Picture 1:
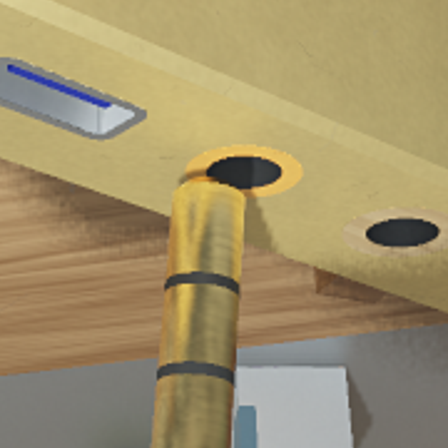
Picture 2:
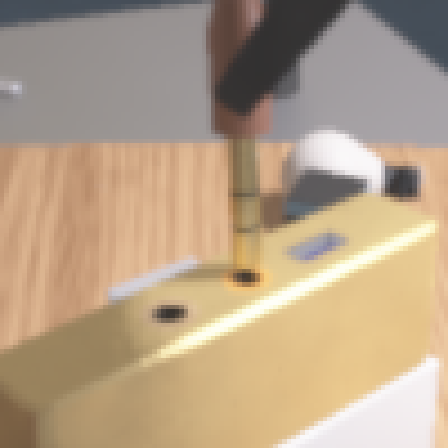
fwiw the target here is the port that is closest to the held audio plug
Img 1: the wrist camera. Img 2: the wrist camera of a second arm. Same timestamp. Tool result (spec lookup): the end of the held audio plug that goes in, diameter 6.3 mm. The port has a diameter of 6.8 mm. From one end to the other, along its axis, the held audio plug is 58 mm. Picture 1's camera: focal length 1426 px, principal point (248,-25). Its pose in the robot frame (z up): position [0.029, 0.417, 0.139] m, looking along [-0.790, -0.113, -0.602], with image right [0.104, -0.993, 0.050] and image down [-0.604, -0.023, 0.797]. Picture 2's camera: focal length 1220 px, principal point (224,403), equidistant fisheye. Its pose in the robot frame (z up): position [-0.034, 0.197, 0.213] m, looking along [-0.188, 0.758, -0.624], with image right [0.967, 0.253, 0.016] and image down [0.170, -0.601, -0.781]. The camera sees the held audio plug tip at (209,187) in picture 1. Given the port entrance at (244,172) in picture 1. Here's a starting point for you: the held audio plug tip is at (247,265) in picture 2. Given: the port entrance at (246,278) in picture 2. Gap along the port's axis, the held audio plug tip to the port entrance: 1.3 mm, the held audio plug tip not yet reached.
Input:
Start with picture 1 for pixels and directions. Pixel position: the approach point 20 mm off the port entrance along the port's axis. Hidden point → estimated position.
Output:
(243,398)
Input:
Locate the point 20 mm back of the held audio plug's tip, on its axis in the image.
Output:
(193,416)
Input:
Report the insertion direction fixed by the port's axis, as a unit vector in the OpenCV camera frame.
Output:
[0.00, -0.83, 0.56]
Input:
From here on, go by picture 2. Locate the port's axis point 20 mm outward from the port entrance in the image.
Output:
(244,190)
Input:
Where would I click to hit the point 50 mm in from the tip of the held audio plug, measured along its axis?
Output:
(237,30)
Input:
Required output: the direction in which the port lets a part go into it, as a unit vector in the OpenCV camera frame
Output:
[0.03, 0.82, 0.58]
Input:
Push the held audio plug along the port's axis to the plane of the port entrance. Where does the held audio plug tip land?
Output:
(247,271)
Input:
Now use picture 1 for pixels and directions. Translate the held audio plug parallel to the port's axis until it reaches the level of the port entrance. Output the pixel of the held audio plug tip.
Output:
(209,173)
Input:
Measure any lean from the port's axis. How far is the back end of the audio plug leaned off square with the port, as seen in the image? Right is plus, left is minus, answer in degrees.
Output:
-2.9°
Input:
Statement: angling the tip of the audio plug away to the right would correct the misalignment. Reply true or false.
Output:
false
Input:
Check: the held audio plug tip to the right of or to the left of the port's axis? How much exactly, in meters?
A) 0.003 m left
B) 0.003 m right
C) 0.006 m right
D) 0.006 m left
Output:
A
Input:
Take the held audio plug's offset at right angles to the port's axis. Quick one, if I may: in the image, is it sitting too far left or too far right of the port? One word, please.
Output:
left
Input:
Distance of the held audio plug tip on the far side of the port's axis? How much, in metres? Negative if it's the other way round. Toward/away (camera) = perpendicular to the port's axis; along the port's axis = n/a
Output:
0.000
